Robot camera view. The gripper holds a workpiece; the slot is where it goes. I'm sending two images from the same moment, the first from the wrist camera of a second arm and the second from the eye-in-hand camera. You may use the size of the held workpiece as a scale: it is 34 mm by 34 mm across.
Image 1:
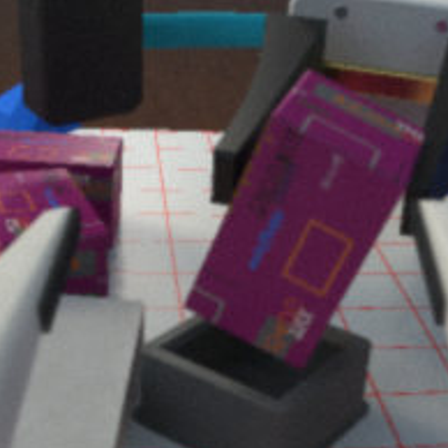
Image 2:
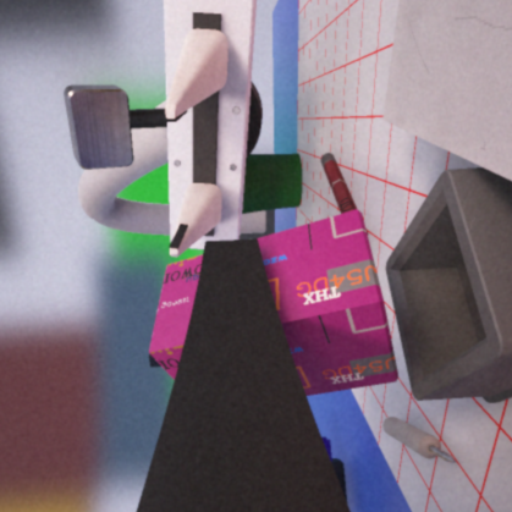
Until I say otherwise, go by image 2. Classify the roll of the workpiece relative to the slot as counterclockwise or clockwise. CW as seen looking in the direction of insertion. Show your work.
Across its leading end, its midline runs from (371, 256) to (392, 342)
Matched to the slot, that would run from (368, 244) to (393, 351)
So it's rolled about 19° counterclockwise
=> counterclockwise
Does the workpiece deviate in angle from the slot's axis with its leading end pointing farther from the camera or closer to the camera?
closer
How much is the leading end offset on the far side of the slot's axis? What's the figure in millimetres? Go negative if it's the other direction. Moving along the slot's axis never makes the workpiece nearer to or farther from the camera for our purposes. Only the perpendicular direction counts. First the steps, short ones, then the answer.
Image 2: leading end at (380, 295), slot at (428, 297)
Image 1: leading end at (259, 306), slot at (259, 344)
Let g be the gap along the axis, d the offset away from image 2's camera, and s the offset downward in image 2
s ≈ -1.3 mm
In image 2 it looks 11.6 mm out along the axis: 0.91 g + 0.42 d = 11.6
In image 1 it looks 10.2 mm out along the axis: 0.87 g - 0.42 d + 0.28 s = 10.2
Solving: g = 12.5 mm, d = 0.6 mm
=> 0.6
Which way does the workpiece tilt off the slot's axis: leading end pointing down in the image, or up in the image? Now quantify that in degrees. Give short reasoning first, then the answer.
Leading end at (380, 295)
50 mm back along its center line: (212, 333)
If it were straight, that would be at (196, 307)
The difference has a component of 28.7 px down in the image
At about 3.45 px/mm, that's 28.7 / 3.45 = 8.3 mm
Its back end leans asin(8.3 / 50) = 10° that way, so its leading end points up in the image
=> 10° up
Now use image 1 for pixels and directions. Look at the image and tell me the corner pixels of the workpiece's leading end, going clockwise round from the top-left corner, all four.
(225, 250), (326, 303), (297, 368), (186, 308)
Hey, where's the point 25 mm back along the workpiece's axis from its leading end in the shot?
(296, 235)
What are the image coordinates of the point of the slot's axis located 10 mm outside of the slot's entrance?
(261, 312)
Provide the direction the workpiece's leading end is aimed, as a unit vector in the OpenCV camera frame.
[-0.40, 0.77, 0.50]
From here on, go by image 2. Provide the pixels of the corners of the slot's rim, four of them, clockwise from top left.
(441, 200), (480, 336), (417, 378), (393, 271)
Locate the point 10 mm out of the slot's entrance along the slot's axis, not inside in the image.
(390, 299)
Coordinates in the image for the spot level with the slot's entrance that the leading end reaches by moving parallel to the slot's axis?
(426, 292)
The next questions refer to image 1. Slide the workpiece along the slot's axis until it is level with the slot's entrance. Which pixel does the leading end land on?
(256, 346)
